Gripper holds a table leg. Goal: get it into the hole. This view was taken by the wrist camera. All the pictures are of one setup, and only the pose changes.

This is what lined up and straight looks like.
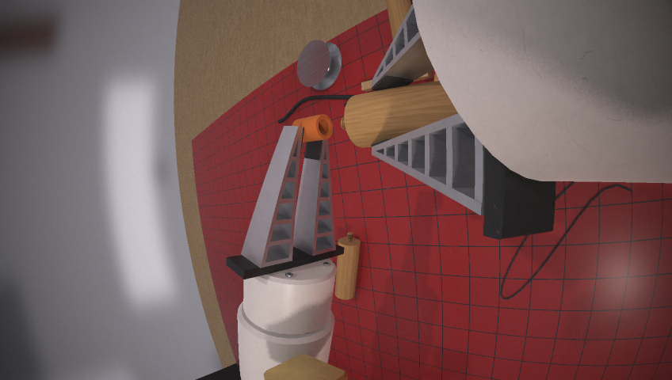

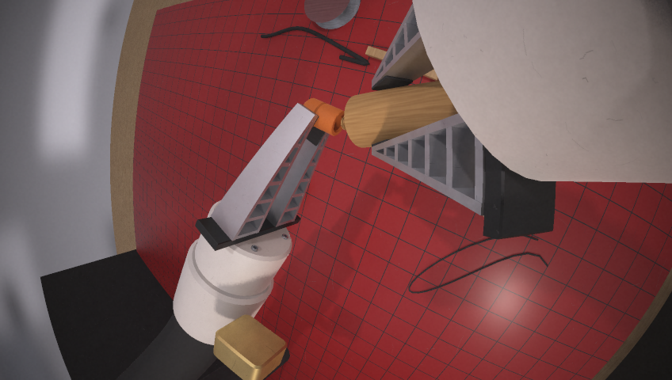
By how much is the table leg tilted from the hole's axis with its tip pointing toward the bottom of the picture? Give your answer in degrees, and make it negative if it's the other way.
26
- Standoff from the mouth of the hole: 2 mm

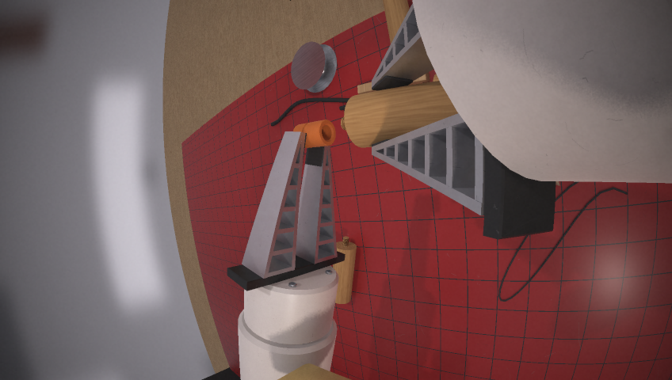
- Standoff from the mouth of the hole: 12 mm

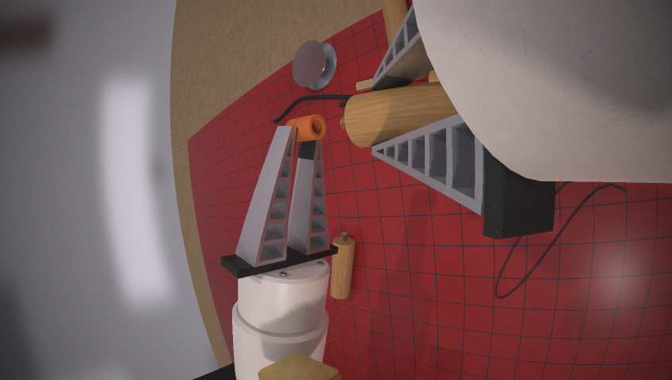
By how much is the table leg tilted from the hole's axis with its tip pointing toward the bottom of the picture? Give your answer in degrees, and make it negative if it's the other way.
0
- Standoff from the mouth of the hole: 19 mm

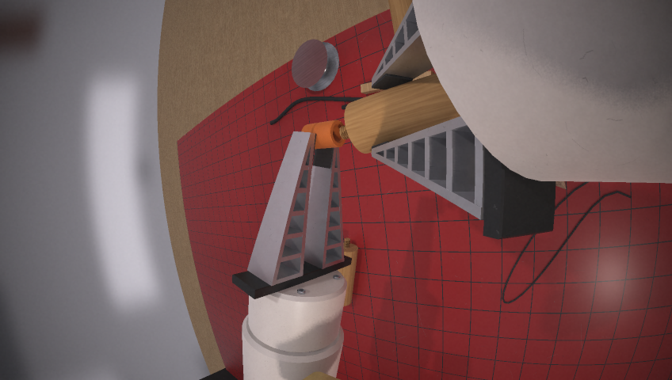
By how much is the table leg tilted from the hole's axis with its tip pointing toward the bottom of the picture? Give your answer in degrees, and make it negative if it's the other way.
10
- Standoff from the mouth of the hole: 3 mm

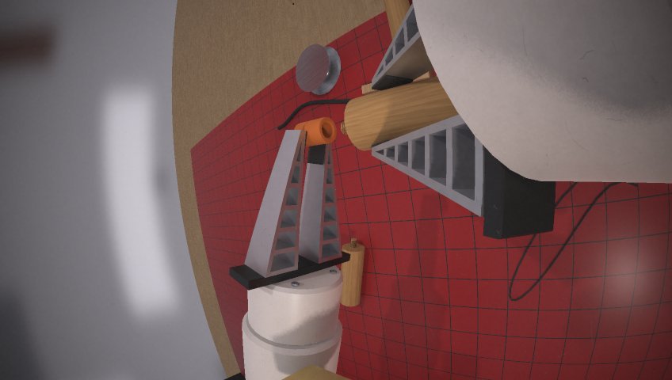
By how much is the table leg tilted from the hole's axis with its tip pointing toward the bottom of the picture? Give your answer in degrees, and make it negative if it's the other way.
3
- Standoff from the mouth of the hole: 11 mm

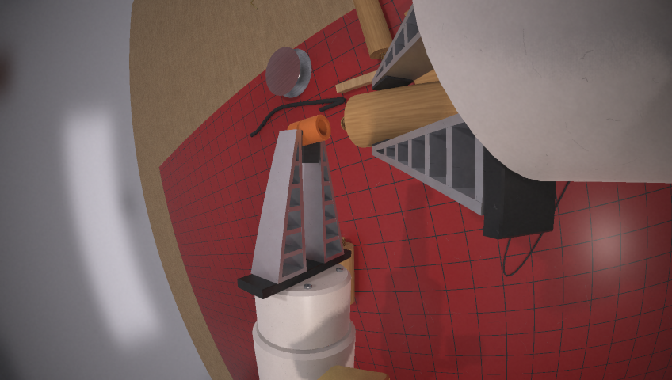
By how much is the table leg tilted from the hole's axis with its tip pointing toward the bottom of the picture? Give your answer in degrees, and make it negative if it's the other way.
-5
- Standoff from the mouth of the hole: 13 mm

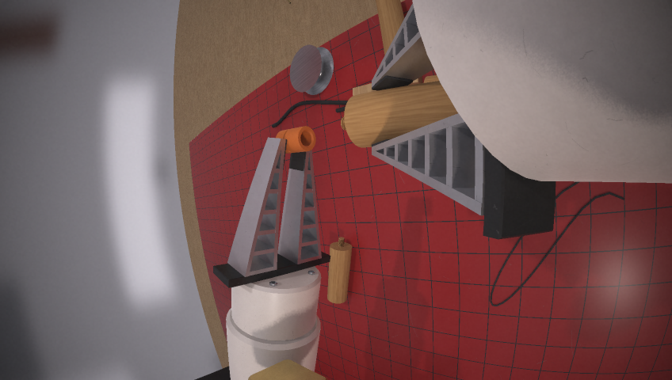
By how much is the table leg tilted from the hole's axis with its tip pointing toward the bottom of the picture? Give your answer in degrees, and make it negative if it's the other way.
0
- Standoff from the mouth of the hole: 25 mm
